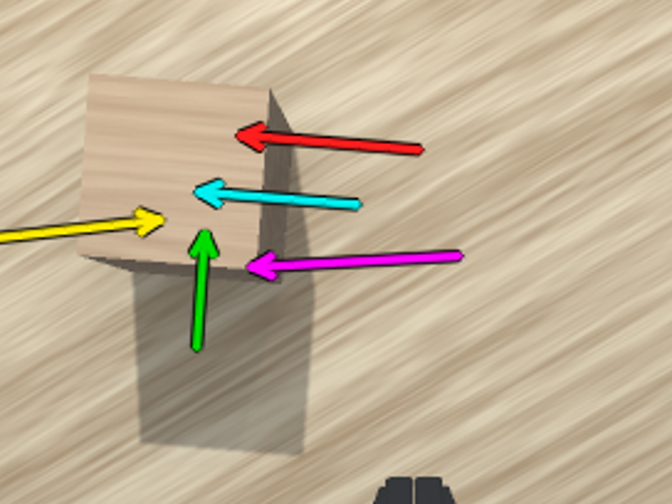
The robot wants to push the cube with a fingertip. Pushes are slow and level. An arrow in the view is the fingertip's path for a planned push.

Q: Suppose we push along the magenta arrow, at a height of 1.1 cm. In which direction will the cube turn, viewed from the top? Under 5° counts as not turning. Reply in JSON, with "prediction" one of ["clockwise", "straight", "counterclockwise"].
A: {"prediction": "clockwise"}
